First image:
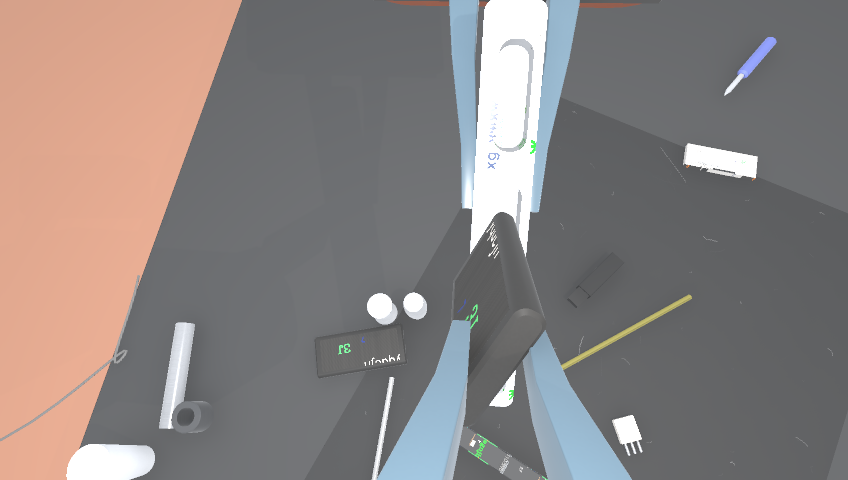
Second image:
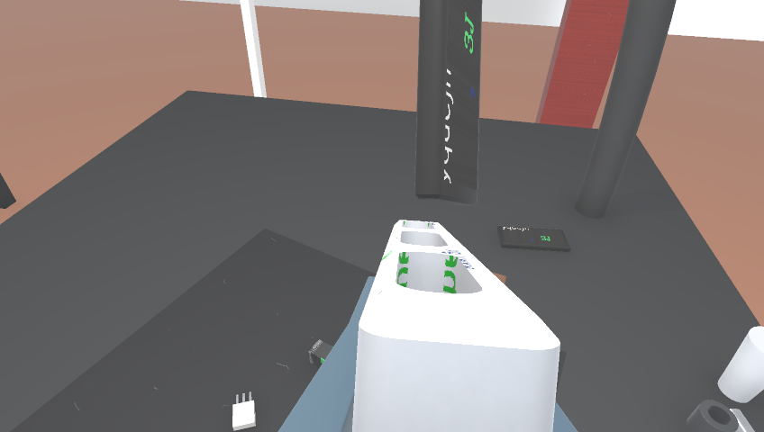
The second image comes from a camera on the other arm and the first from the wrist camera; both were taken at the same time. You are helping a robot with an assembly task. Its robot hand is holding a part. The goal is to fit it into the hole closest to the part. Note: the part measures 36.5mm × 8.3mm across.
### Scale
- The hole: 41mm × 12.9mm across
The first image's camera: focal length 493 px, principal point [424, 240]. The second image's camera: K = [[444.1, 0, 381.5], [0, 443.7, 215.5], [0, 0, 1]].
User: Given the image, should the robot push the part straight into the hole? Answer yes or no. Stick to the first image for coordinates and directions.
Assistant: No. Swing the part's rear end 2° to the left and 5° toward the top of the picture, pivoting on its tip. Roll it 27° anticlockwise, as seen from its rear end. Shift the part 7.7 mm to the right and 4.7 mm toward the top of the picture. Then slide it straight in.
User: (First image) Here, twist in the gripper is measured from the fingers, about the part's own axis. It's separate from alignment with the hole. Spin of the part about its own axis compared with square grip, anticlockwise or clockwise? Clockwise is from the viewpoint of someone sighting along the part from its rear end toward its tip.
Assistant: Clockwise
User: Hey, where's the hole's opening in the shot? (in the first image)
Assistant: [502, 234]
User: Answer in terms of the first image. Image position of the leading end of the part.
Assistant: [483, 252]
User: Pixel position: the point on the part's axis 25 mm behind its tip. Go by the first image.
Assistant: [485, 278]
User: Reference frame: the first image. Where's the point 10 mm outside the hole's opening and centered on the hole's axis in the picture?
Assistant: [503, 240]
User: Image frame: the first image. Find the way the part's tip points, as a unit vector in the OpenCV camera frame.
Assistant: [0.08, -0.33, 0.94]
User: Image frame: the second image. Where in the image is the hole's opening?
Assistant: [422, 237]
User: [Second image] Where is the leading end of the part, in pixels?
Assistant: [448, 202]
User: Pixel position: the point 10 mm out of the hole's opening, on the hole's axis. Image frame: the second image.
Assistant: [424, 204]
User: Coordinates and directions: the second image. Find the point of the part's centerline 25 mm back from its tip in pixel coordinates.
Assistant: [450, 122]
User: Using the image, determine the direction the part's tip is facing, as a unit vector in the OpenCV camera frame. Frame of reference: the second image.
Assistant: [-0.03, 1.00, -0.02]
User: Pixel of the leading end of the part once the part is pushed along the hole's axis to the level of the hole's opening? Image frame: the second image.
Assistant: [445, 237]
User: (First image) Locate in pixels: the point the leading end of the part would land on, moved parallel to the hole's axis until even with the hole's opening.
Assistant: [483, 244]
